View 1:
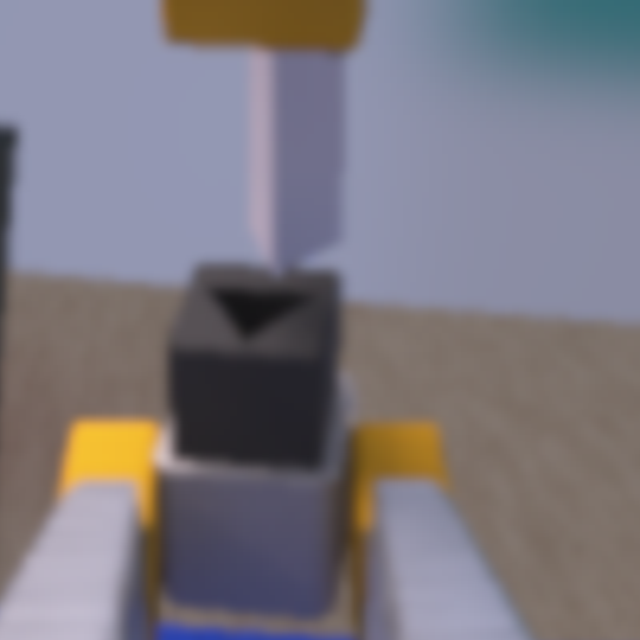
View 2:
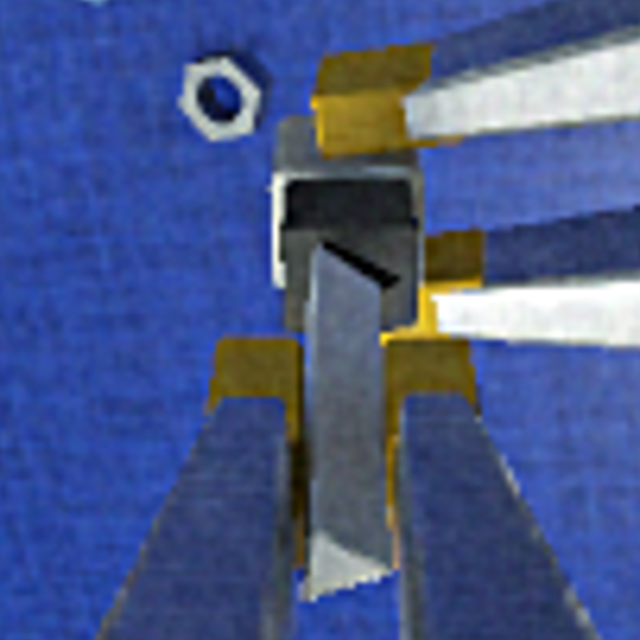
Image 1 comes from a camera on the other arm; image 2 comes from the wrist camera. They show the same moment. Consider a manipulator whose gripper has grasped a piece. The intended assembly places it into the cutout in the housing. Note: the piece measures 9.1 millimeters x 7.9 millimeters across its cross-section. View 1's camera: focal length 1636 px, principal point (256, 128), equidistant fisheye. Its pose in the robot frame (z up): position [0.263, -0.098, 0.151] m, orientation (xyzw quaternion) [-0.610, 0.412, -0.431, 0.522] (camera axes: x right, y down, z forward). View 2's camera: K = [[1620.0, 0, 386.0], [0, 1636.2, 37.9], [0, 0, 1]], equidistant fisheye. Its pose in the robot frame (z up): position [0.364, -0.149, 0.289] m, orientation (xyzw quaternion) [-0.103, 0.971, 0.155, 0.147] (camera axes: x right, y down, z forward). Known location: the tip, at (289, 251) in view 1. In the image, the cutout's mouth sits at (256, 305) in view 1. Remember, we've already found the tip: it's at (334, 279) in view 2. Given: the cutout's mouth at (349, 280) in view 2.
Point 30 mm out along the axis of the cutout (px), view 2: (351, 416)
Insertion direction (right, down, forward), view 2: [-0.03, -0.34, 0.94]
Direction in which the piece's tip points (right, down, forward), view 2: [-0.03, -0.34, 0.94]

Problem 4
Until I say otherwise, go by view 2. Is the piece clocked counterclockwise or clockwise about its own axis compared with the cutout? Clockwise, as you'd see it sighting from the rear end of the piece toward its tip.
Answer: Clockwise

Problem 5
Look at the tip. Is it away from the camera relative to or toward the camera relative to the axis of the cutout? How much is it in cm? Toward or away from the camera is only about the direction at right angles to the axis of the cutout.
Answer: Toward, 0.29 cm
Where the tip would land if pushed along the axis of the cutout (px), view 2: (334, 259)
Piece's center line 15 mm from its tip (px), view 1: (288, 106)
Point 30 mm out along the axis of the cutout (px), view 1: (252, 8)
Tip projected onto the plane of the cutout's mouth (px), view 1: (289, 298)
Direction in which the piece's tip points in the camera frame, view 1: [0.01, 0.91, 0.41]
